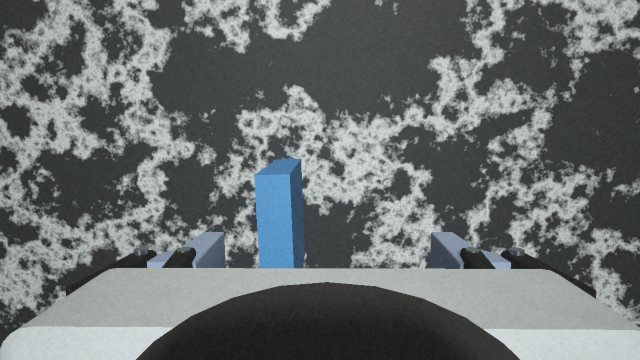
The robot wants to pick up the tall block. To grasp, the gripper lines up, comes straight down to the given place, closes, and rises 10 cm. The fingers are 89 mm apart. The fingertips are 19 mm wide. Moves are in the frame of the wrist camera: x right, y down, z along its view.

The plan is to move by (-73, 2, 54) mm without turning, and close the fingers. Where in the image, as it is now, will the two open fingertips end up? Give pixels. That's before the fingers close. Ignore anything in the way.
(124, 238) and (276, 238)

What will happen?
A finger hits the tall block on the way in.

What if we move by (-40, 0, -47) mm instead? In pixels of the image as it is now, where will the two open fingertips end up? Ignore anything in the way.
(52, 283) and (343, 284)

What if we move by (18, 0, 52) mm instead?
(280, 234) and (434, 234)
